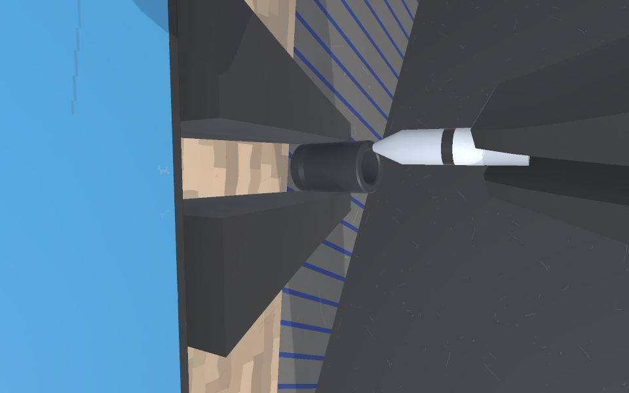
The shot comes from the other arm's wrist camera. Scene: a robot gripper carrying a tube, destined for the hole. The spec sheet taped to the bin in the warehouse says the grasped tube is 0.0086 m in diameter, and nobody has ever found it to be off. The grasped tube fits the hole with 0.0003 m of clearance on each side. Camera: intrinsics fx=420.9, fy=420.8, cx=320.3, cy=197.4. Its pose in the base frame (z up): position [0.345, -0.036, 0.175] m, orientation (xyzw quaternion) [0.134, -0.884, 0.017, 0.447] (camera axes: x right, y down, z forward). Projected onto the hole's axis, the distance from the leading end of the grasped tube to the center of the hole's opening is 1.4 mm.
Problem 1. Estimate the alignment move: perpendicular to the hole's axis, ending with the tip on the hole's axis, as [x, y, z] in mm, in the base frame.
[-2.5, 4.5, 0.3]

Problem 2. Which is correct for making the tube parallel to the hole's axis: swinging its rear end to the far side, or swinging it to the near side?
Near side

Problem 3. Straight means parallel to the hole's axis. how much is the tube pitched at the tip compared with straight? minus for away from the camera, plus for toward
+7.9°

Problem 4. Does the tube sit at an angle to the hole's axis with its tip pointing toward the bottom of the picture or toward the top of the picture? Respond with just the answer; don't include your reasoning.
Up

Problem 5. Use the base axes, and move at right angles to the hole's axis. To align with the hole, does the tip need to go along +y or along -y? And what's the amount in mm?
+y, 4.5 mm

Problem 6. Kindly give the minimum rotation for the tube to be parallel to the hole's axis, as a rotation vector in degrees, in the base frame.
[-1, 8, 0]

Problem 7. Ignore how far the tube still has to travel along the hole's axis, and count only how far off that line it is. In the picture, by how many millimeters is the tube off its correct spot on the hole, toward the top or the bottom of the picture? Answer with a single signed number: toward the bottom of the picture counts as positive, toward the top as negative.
-5.1 mm

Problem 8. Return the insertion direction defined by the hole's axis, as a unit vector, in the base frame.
[-0.01, 0.06, -1.00]
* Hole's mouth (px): [371, 166]
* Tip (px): [374, 147]
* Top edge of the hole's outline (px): [370, 149]
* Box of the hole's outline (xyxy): [362, 149, 379, 184]
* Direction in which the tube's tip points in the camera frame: [-0.88, -0.05, 0.48]
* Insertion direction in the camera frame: [-0.80, -0.03, 0.60]
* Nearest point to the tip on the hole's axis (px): [375, 166]
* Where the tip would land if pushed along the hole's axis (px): [369, 147]
